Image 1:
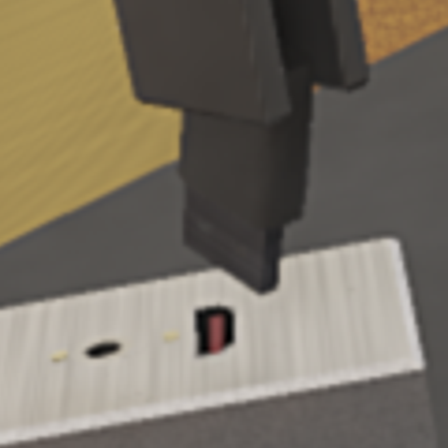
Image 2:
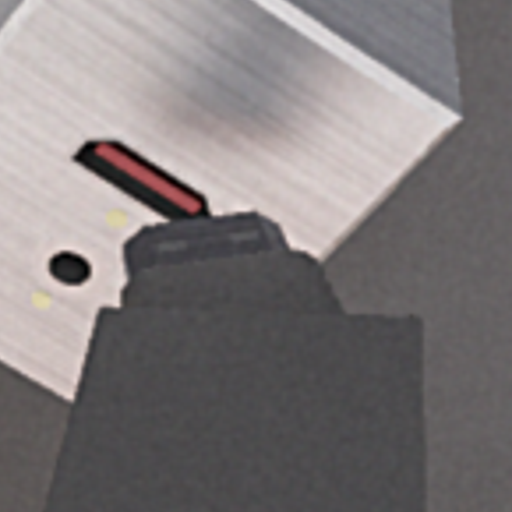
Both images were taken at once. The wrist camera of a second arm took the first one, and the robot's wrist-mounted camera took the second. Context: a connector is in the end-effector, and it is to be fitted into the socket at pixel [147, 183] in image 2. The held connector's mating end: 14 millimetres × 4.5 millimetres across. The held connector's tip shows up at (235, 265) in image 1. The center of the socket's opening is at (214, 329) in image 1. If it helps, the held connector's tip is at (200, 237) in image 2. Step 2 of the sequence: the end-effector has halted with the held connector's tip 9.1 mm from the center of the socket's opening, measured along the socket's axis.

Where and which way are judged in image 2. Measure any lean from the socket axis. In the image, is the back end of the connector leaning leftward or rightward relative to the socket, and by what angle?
Rightward, 14°
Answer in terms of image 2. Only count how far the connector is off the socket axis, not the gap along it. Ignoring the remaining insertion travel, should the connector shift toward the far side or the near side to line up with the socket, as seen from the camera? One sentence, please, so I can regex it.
It should shift toward the far side.
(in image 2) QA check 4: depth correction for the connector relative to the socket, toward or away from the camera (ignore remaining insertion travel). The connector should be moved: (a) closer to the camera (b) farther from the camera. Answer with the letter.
b
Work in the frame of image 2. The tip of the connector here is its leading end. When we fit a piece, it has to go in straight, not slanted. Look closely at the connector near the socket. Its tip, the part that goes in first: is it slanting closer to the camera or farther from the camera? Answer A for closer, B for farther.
B
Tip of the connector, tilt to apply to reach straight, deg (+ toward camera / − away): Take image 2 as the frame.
9°
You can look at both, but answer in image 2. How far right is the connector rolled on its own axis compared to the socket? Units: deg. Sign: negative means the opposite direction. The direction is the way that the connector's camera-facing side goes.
-38
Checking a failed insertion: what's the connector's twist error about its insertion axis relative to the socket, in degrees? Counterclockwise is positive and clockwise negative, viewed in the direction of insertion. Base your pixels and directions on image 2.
38°
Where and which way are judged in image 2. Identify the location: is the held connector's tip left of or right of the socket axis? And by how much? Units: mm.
5.5 mm right
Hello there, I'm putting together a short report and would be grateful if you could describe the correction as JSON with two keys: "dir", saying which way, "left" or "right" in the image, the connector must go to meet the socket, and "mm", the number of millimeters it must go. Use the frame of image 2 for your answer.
{"dir": "left", "mm": 5.5}
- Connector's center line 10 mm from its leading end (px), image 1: (241, 188)
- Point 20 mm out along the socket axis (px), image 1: (181, 171)
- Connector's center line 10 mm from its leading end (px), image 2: (223, 299)
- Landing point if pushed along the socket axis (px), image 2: (209, 178)
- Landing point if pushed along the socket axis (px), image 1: (250, 337)
